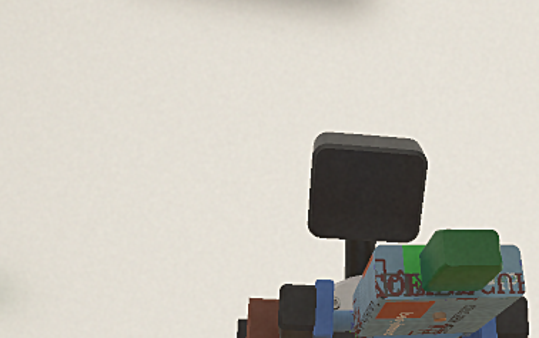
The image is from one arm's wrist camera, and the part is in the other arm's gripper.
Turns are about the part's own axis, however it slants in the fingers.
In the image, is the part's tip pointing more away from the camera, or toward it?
toward
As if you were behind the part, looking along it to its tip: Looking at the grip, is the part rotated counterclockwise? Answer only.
no
